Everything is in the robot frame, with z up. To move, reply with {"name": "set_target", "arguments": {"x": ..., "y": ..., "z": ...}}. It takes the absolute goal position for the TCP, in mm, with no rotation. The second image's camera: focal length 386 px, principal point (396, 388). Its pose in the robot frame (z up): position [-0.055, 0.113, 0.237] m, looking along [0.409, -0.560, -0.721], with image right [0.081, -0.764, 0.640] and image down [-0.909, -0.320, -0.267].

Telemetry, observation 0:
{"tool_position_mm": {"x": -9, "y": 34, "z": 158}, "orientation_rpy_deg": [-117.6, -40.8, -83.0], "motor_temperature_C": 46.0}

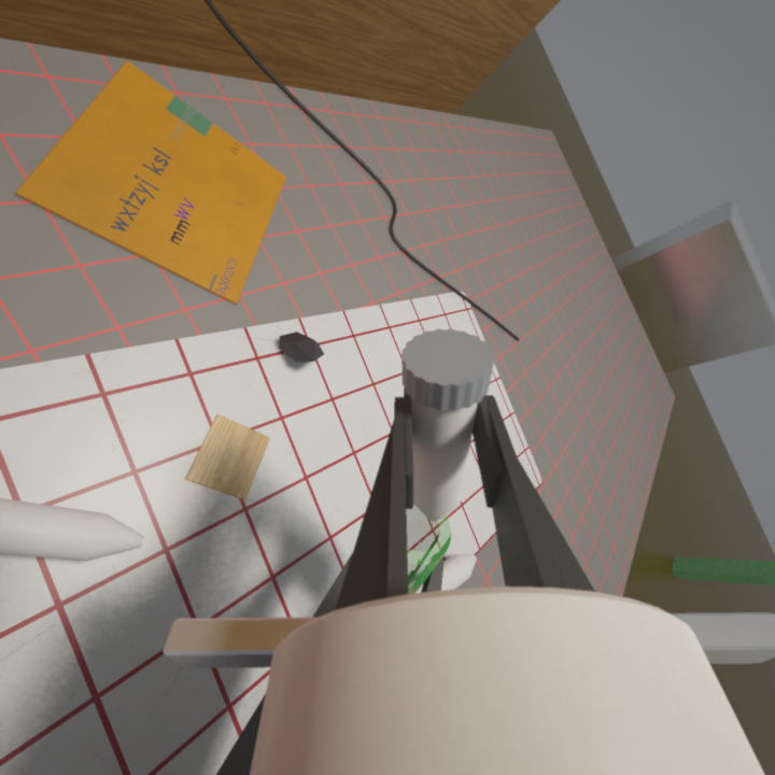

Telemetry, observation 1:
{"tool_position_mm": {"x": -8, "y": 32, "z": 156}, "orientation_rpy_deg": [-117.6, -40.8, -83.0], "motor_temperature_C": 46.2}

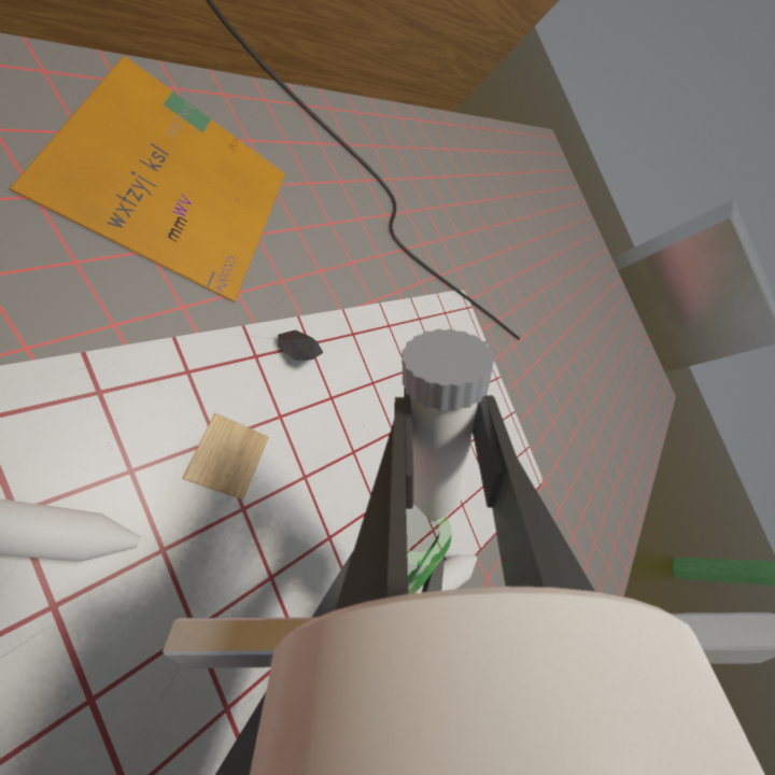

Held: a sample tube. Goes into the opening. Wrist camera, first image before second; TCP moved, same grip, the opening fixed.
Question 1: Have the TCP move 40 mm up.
{"name": "set_target", "arguments": {"x": -8, "y": 32, "z": 196}}
